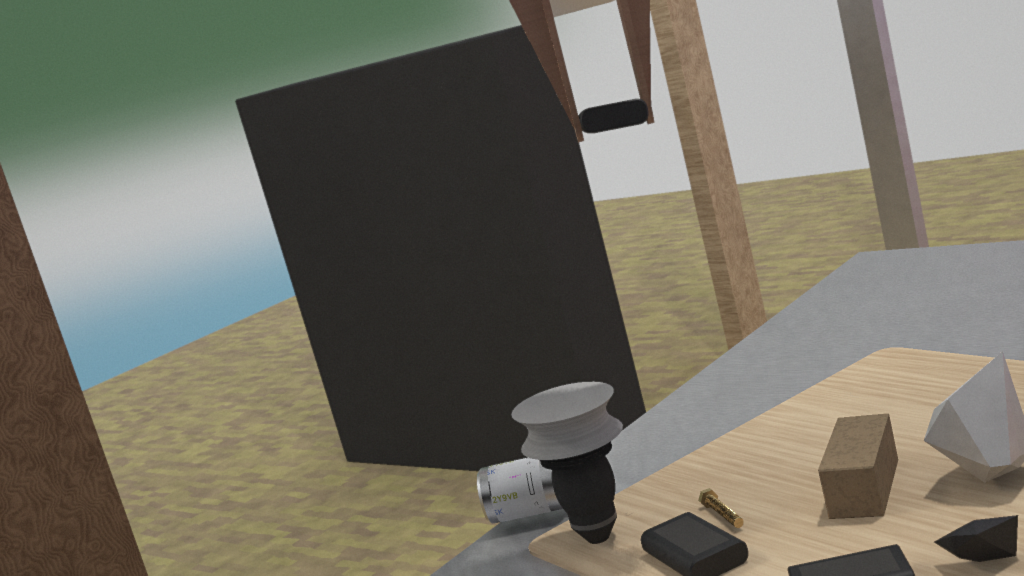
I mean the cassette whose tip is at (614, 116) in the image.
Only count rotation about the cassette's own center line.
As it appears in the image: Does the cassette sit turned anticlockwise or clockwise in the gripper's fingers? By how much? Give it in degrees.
clockwise, 4°
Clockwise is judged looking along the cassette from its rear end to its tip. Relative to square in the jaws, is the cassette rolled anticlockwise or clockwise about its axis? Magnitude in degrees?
anticlockwise, 4°
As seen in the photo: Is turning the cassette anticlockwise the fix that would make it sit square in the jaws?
yes
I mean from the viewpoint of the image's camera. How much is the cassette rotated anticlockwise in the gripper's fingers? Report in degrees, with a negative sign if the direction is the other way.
-4
